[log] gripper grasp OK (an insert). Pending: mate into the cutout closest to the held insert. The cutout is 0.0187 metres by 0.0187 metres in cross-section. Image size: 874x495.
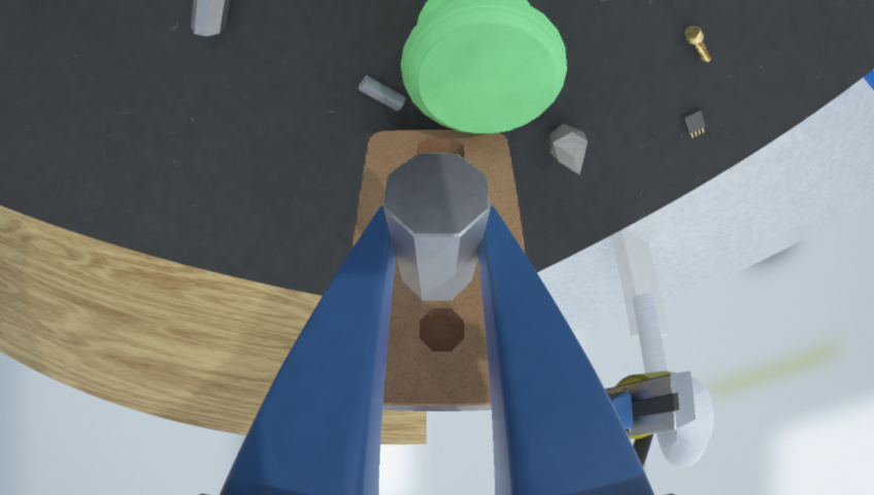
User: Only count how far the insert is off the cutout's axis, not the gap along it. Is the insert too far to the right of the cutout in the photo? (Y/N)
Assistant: N
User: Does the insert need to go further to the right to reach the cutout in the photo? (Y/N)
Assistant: Y
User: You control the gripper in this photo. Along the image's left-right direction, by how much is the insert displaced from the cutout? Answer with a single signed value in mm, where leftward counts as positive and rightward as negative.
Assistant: +1.8 mm
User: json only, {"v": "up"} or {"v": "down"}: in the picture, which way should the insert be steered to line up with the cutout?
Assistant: {"v": "down"}
